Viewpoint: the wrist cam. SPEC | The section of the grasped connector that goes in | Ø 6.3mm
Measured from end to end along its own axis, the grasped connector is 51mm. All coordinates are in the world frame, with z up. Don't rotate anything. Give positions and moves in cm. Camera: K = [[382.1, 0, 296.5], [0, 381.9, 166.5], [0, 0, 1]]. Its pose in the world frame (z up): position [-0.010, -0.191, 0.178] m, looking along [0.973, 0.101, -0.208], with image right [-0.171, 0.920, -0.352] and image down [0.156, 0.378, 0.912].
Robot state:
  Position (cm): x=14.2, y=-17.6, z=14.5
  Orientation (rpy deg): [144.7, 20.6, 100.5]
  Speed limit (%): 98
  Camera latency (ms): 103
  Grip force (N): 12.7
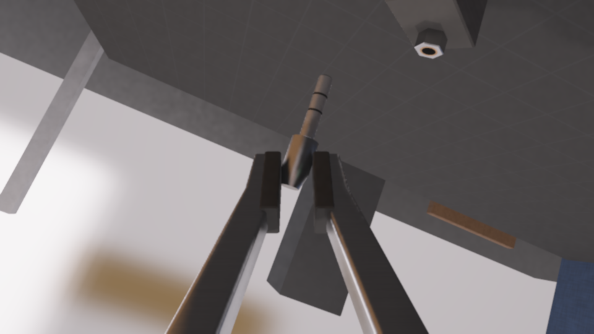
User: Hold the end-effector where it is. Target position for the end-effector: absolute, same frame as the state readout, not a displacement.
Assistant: x=14.2, y=-17.6, z=14.5
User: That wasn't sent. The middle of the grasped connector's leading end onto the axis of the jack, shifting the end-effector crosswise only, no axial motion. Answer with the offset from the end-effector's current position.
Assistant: x=1.1, y=4.5, z=-0.3
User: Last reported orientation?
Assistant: [144.7, 20.6, 100.5]
